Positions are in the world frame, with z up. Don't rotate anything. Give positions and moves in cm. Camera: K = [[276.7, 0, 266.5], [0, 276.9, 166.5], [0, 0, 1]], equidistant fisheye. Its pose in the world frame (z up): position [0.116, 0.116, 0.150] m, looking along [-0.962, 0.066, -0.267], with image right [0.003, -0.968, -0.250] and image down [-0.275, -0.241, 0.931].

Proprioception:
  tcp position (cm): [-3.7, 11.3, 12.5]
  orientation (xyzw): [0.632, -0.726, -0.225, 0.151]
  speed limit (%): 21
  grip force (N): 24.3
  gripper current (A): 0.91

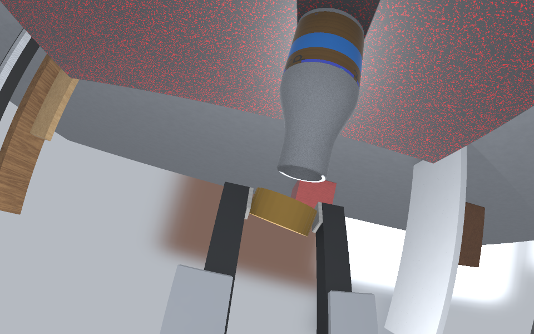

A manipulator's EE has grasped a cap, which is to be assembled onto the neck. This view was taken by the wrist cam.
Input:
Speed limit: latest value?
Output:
21%
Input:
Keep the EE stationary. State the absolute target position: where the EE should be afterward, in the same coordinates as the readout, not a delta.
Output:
[-3.7, 11.3, 12.5]
